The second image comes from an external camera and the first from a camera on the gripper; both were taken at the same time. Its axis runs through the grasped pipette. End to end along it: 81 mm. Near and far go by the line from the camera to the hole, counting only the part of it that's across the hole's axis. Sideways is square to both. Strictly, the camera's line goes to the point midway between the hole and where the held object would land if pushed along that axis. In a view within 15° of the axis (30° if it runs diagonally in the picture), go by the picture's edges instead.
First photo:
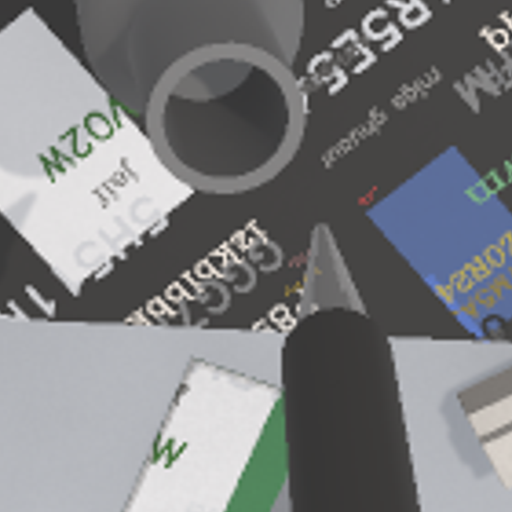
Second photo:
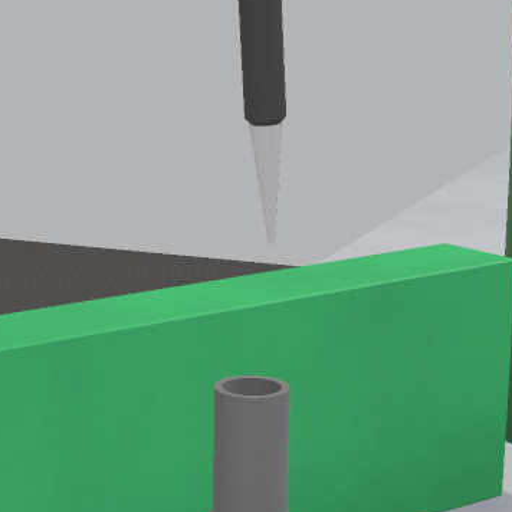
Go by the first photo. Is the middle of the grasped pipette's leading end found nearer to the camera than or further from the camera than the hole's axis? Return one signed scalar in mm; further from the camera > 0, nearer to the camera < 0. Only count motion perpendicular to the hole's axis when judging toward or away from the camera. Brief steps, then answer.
The first photo: leading end at [321, 230], hole at [225, 118]
The second photo: leading end at [271, 243], hole at [251, 386]
Let g be the gap along the axis, d the offset away from the first photo's camera, and s the offset to the right in the first photo
s ≈ 3.7 mm
In the first photo it looks 9.3 mm out along the axis: 0.33 g + 0.94 d - 0.03 s = 9.3
In the second photo it looks 23.4 mm out along the axis: 0.95 g - 0.1 d + 0.28 s = 23.4
Solving: g = 23.7 mm, d = 1.7 mm
Answer: 1.7
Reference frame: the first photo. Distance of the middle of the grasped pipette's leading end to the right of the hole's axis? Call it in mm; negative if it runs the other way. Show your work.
Leading end at [321, 230], hole at [225, 118]
Gap along the axis ≈ 23.6 mm
Pushed straight in, it lands at [276, 121]
Its miss has a component of 46.8 px to the right
Scale that way ≈ 12.82 px/mm
Offset = 46.8 / 12.82 = 3.7 mm
Answer: 3.7
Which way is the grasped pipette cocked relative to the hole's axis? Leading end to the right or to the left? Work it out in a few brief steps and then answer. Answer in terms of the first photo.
Leading end at [321, 230]
30 mm back along its center line: [345, 427]
If it were straight, that would be at [400, 426]
The difference has a component of 52.5 px to the left
At about 18.02 px/mm, that's 52.5 / 18.02 = 2.9 mm
Its tail end leans asin(2.9 / 30) = 6° that way, so its leading end points to the right
Answer: right
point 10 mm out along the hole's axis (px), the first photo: [240, 161]
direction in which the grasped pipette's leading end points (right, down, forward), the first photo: [0.10, -0.32, 0.94]
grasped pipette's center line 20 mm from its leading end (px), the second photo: [265, 122]
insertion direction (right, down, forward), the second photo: [0.02, 0.97, 0.24]
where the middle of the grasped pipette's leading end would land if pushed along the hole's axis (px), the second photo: [268, 381]
